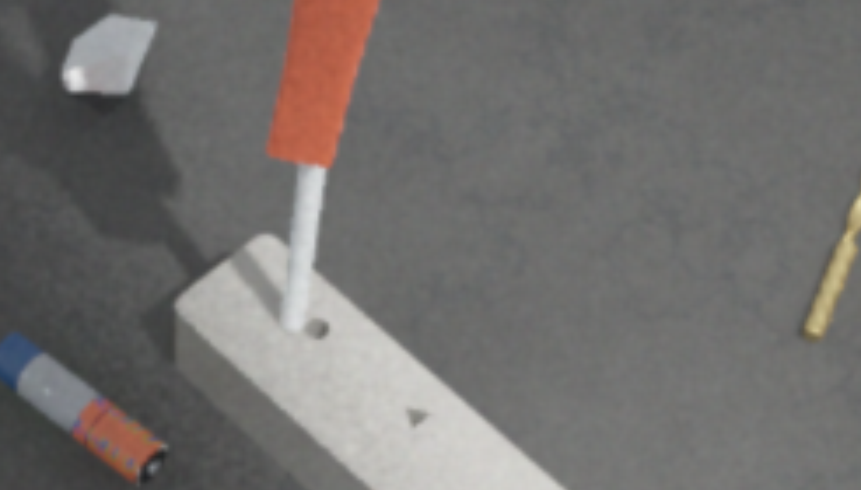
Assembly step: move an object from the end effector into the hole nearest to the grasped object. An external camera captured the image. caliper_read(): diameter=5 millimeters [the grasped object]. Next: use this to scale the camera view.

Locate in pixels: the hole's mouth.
(317, 328)
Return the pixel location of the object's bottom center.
(291, 321)
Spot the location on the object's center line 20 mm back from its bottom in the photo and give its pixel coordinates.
(299, 264)
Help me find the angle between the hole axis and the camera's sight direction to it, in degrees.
35 degrees
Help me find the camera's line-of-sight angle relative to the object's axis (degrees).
35 degrees
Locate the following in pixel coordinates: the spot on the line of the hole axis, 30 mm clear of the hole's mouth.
(326, 241)
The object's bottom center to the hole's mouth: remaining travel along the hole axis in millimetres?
1.3 mm
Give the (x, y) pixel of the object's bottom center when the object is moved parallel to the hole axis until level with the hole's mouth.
(291, 324)
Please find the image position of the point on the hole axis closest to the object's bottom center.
(317, 324)
